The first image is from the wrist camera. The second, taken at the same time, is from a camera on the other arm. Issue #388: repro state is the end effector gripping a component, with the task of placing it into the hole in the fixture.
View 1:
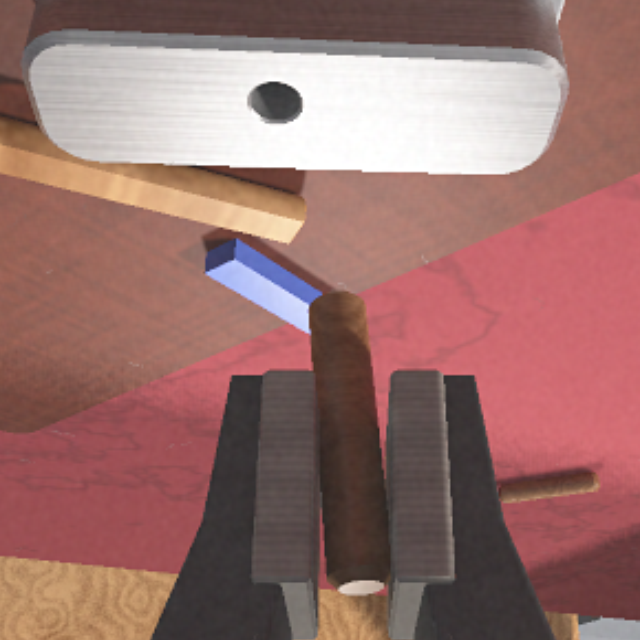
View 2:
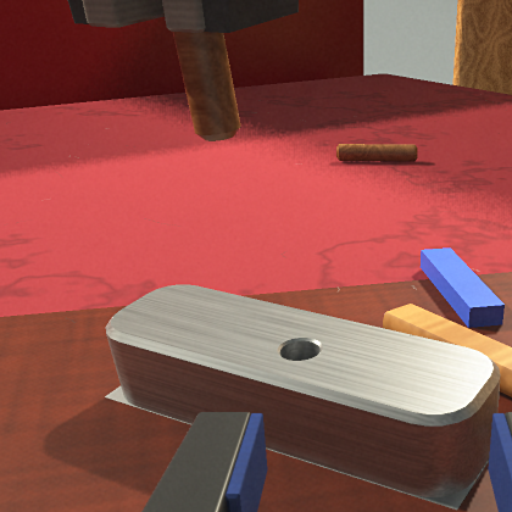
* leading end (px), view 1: (336, 301)
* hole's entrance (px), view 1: (275, 103)
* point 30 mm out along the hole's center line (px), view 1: (268, 244)
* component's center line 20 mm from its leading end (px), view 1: (347, 427)
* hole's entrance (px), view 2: (299, 348)
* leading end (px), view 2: (219, 137)
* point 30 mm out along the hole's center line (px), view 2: (284, 207)
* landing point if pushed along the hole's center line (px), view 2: (251, 346)
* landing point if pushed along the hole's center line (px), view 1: (335, 90)

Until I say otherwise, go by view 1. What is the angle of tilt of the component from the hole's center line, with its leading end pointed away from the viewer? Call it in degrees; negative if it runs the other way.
0

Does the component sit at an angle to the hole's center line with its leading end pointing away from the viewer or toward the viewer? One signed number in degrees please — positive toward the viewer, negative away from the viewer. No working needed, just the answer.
0

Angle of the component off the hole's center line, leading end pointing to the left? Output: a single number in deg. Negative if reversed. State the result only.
4

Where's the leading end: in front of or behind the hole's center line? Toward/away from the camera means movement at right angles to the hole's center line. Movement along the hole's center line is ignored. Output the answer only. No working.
in front
